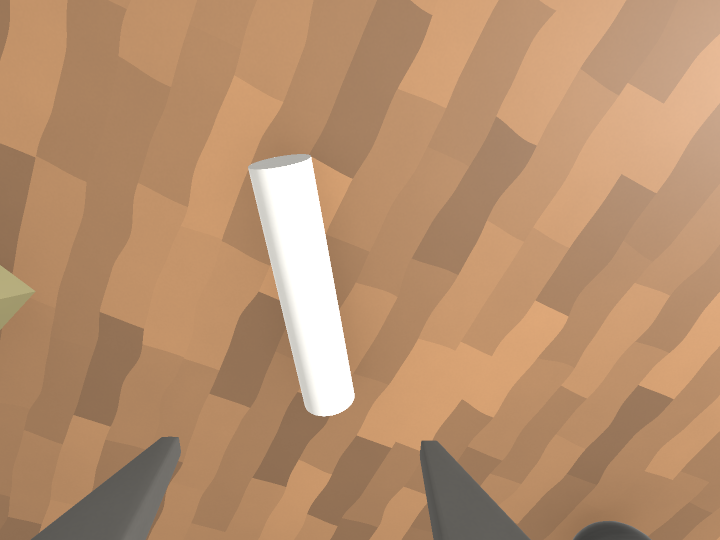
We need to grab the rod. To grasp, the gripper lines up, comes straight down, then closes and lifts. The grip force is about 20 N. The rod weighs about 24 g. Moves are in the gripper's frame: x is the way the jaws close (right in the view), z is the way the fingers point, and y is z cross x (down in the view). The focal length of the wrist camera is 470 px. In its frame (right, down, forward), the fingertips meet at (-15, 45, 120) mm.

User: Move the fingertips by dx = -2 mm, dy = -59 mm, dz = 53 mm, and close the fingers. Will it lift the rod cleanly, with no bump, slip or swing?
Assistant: Yes.

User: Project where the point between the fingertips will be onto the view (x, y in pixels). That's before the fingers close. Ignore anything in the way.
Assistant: (309, 172)
